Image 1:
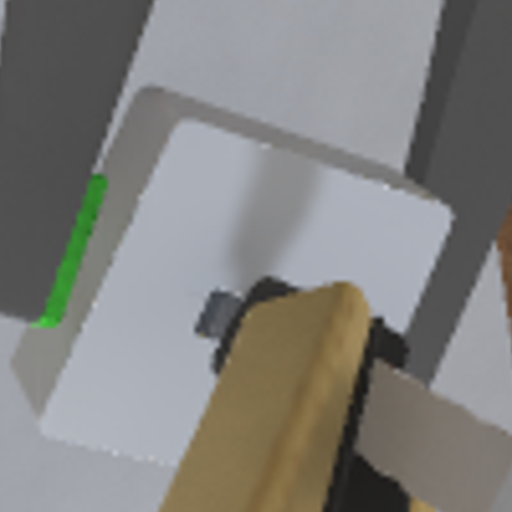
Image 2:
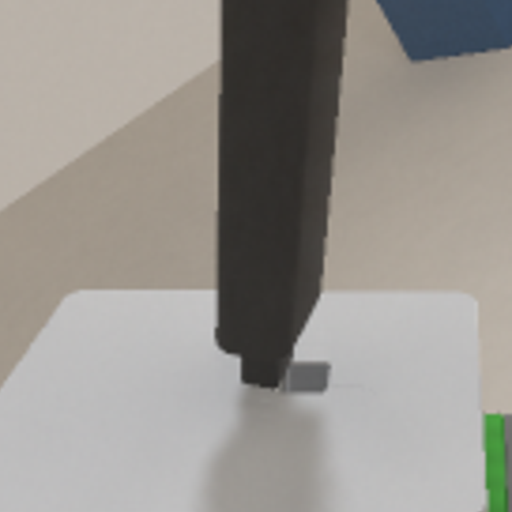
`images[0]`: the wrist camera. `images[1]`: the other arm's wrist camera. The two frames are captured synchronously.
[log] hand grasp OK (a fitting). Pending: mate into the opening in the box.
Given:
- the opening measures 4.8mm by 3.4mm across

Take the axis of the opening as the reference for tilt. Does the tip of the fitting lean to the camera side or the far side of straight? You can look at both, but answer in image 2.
It leans to the far side, by 9°.
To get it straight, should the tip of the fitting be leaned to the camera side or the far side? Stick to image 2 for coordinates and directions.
Lean it 9° to the camera side.
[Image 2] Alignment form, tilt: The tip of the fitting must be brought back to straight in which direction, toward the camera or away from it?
The tip must be brought back 9° toward the camera.
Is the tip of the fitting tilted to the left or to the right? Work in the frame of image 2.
The tip is tilted to the left.
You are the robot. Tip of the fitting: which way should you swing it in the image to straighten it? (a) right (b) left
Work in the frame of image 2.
a
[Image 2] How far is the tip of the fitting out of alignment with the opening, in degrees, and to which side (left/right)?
4 degrees, left
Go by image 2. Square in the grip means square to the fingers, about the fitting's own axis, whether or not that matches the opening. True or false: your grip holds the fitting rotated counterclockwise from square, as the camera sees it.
True
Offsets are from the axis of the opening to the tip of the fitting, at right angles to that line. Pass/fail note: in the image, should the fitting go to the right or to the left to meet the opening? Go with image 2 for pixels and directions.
To the right
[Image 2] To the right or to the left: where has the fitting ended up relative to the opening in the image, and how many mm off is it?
To the left, 2.6 mm
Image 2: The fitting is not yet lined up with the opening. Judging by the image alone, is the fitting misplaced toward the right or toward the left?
Toward the left
